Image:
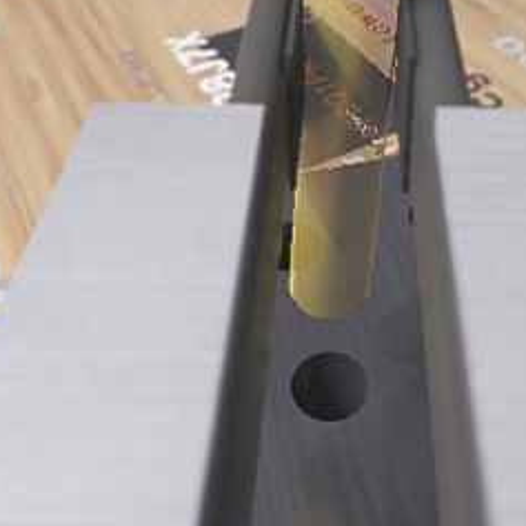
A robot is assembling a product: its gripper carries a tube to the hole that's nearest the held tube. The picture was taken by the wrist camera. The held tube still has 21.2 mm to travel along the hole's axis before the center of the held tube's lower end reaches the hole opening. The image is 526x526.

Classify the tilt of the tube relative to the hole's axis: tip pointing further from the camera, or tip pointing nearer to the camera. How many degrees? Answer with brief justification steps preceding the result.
Tip at x=329, y=291
30 mm back along its center line: x=344, y=112
If it were straight, that would be at x=328, y=121
The difference has a component of 9.9 px further from the camera
At about 4.83 px/mm, that's 9.9 / 4.83 = 2.0 mm
Its upper end leans asin(2.0 / 30) = 4° that way, so its tip points nearer to the camera
=> nearer, 4°
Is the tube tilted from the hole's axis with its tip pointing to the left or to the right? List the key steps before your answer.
Tip at x=329, y=291
30 mm back along its center line: x=344, y=112
If it were straight, that would be at x=328, y=121
The difference has a component of 16.8 px to the right
At about 7.84 px/mm, that's 16.8 / 7.84 = 2.1 mm
Its upper end leans asin(2.1 / 30) = 4° that way, so its tip points to the left
=> left
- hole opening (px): x=329, y=385
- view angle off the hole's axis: 36°
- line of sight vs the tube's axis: 46°
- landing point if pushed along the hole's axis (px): x=329, y=390
